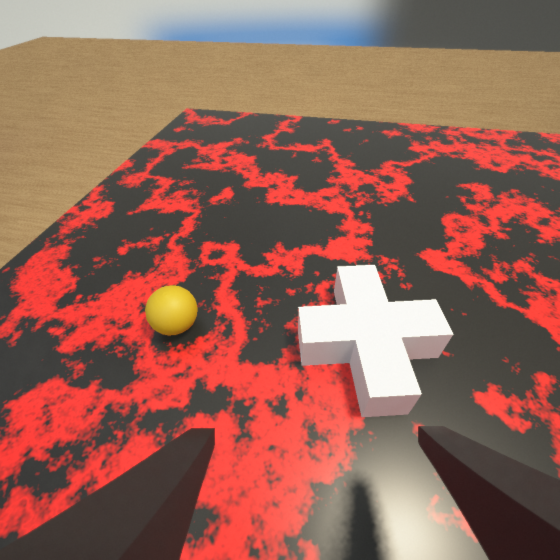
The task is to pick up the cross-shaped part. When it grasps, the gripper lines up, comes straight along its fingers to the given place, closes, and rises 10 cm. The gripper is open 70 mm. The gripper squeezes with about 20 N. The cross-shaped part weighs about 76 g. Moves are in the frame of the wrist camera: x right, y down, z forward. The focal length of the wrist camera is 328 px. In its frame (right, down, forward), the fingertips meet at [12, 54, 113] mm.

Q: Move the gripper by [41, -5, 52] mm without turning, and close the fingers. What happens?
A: It's held firmly, and lifts cleanly.

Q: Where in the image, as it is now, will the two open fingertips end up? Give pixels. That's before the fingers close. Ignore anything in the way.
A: [317, 377] and [457, 375]

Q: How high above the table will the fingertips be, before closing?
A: 19 mm

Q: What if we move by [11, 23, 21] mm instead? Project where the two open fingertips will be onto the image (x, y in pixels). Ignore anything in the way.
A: [252, 466] and [424, 465]

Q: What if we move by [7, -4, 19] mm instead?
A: [240, 403] and [415, 402]

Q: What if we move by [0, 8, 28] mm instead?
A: [227, 423] and [390, 421]

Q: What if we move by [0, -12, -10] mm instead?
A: [208, 413] and [431, 411]
